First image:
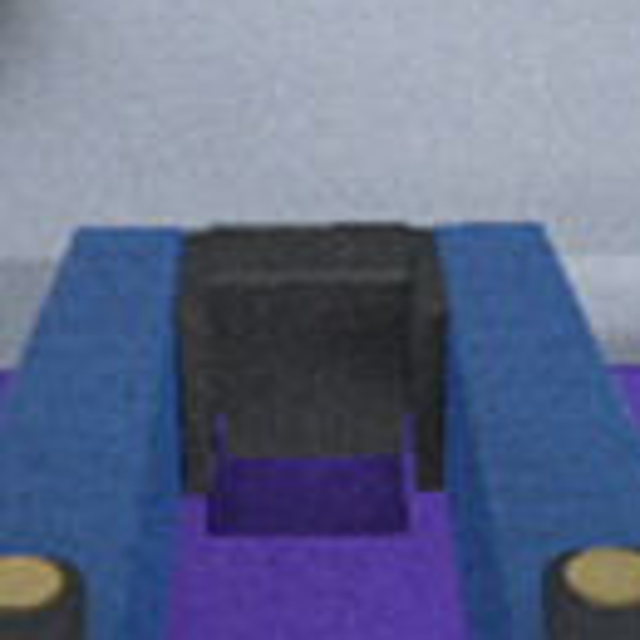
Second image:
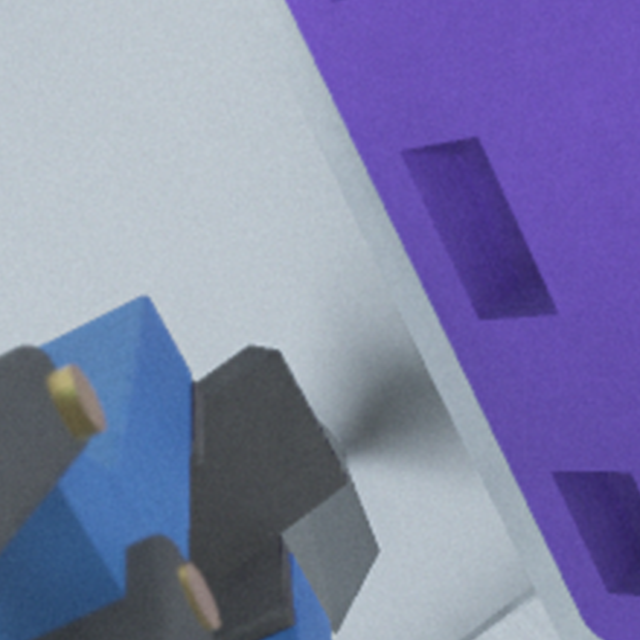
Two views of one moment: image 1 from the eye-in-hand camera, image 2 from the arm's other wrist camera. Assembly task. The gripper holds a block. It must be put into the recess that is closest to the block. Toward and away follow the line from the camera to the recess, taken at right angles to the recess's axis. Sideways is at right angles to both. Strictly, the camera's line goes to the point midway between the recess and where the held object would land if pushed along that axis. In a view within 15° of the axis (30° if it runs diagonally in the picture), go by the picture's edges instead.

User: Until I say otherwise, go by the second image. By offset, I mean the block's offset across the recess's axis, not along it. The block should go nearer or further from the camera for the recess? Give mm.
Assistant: Further, 4 mm.
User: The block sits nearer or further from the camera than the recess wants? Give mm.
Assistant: Nearer, 4 mm.
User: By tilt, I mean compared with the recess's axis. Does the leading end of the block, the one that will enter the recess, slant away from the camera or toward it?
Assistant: toward
